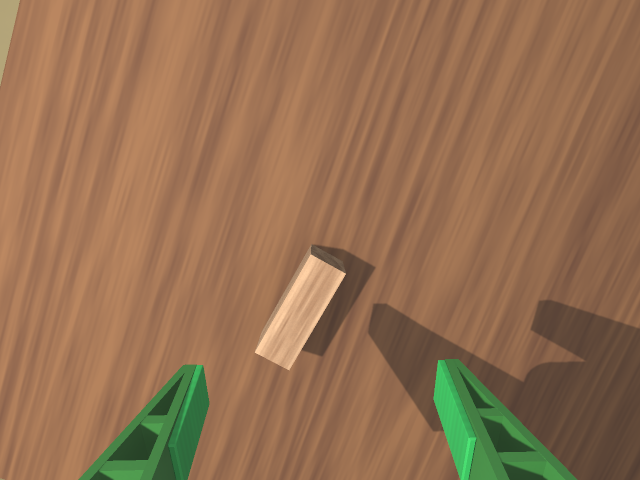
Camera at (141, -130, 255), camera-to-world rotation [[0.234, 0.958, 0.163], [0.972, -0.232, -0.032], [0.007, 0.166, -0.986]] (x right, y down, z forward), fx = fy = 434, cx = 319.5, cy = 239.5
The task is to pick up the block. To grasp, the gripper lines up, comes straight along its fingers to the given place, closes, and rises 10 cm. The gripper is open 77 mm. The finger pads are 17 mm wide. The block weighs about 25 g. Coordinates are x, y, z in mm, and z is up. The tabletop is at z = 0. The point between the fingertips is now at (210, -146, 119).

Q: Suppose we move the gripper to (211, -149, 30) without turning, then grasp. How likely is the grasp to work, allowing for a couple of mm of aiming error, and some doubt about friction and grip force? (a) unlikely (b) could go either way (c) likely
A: b

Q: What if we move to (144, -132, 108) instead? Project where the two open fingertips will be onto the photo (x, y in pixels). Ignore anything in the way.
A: (198, 179) and (428, 175)

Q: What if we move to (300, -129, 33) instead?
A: (317, 446) and (454, 443)

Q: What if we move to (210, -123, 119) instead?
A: (272, 369) and (501, 364)

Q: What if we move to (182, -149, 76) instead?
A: (207, 275) and (389, 272)
